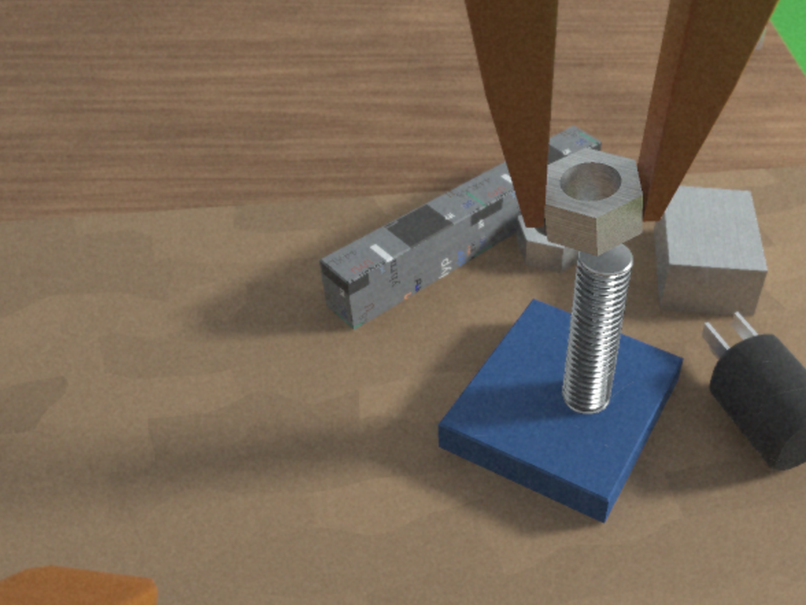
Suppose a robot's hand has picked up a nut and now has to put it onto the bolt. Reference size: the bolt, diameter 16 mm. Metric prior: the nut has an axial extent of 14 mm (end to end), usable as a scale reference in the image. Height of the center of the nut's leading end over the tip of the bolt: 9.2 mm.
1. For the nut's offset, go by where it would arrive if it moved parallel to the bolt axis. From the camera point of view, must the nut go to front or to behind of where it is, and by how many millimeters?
To front, 3.5 mm
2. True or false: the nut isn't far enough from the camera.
False
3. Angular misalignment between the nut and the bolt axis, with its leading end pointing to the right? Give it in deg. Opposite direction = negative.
7
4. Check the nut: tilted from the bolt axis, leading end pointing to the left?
no
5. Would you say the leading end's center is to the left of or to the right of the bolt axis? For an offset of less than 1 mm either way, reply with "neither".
left
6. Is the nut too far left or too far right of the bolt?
left
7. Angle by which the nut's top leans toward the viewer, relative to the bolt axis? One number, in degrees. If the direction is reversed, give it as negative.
3
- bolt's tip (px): [605, 255]
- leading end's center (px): [592, 219]
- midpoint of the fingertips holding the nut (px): [589, 206]
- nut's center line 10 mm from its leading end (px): [591, 191]
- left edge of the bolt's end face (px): [580, 251]
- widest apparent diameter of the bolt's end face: 52 px
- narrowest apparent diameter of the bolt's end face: 34 px
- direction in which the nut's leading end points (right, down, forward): [0.05, 0.70, 0.71]
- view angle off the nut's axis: 49°
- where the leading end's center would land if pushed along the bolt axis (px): [589, 244]
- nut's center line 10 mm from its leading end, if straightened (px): [595, 191]
